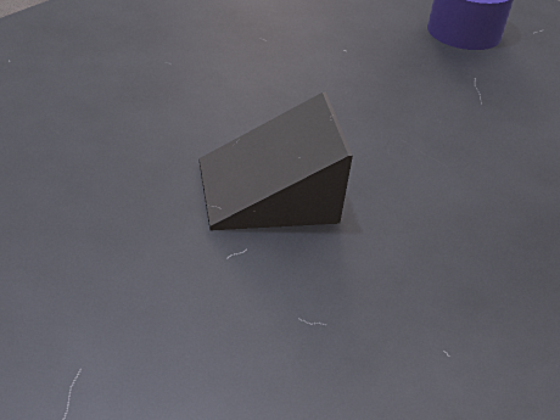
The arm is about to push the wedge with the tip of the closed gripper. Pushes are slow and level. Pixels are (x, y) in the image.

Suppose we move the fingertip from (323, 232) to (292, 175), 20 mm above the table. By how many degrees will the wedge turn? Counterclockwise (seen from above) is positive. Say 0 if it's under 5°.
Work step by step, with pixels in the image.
In the image, it goes mostly up.
The center of mass is at (286, 168). Projected to the push's height, it's at (287, 161).
The push's line passes through the center of mass.
Pushing up, through the center of mass, slides it with almost no turn.
Answer: 0
